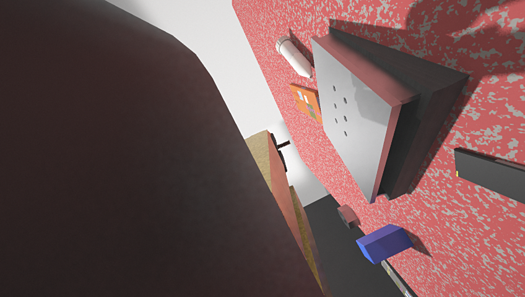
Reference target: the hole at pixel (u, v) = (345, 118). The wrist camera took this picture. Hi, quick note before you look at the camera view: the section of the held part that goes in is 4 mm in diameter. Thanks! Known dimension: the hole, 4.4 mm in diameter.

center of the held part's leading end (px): (290, 141)
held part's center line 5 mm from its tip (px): (283, 144)
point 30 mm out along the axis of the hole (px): (308, 132)
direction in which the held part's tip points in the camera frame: [0.91, -0.39, -0.15]
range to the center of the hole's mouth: 15.9 cm
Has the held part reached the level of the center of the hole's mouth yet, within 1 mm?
no
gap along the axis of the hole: 46.8 mm
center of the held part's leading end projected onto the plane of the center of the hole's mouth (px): (351, 118)
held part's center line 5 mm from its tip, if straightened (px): (283, 144)
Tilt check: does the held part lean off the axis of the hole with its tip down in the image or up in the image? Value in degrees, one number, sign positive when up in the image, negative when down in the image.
2
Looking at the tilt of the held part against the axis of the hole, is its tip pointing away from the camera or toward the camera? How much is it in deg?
Unclear from this view: probably between 10° toward and 34° away. A closer look or another angle would help.
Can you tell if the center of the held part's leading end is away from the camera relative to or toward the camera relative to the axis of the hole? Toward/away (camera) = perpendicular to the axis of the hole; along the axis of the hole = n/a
toward
